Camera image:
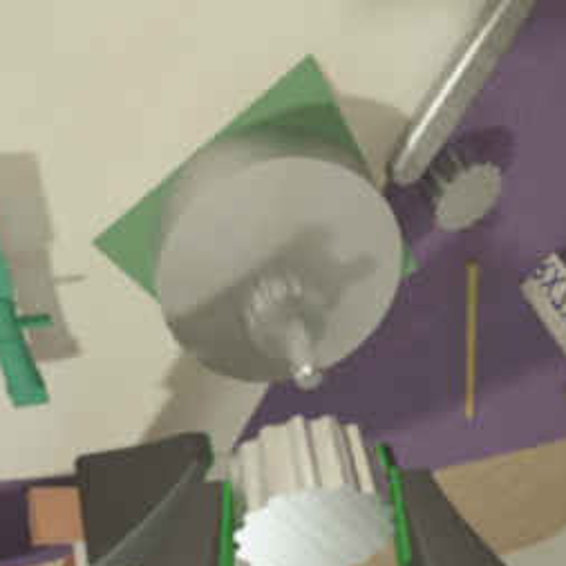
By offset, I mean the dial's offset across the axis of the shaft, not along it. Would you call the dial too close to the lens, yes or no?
Yes
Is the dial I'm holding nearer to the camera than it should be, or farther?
It's nearer than it should be.
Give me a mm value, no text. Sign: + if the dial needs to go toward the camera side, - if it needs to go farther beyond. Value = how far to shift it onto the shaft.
-43.8
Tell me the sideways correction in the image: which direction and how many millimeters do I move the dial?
Right, 8.1 mm
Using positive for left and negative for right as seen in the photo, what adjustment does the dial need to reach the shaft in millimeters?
-8.1 mm
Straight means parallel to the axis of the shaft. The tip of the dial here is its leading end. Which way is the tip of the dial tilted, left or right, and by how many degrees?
Right, 6 degrees
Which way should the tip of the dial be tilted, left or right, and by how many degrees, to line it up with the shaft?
Left, 6 degrees
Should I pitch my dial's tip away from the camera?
No.
